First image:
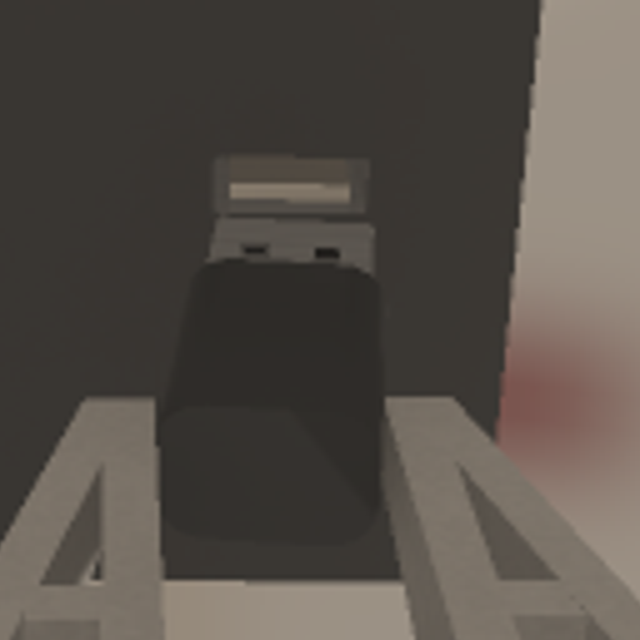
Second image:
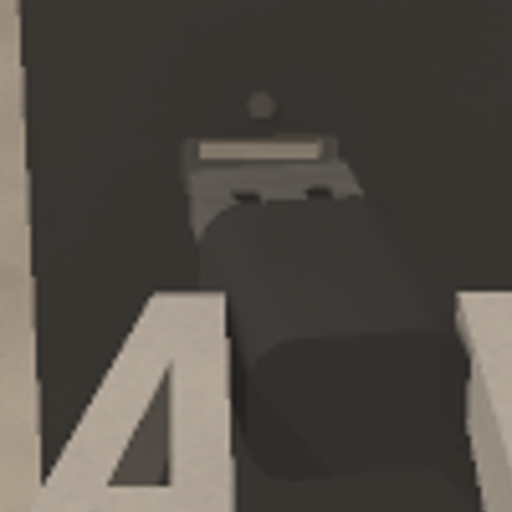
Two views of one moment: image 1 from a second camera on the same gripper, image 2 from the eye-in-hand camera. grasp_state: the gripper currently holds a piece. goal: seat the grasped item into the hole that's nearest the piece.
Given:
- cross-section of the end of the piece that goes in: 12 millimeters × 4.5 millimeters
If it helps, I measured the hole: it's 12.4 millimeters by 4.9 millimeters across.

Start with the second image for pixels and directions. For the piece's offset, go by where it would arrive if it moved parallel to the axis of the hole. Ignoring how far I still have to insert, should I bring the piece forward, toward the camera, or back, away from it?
I should bring it back.
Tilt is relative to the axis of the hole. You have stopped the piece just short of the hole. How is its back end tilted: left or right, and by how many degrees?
Right, 5.6°
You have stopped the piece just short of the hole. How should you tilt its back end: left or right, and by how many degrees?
Left, 5.6°
